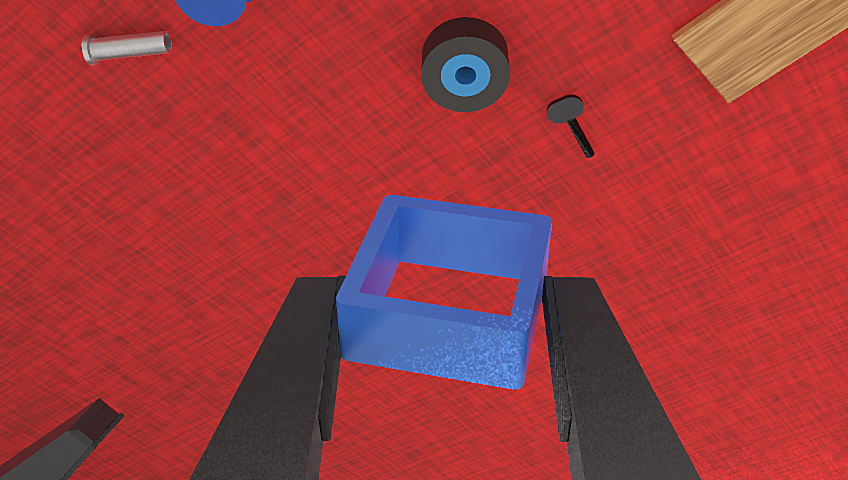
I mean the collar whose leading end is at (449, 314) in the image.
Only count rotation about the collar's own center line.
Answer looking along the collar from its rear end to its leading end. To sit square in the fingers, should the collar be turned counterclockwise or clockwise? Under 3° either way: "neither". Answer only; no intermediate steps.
counterclockwise
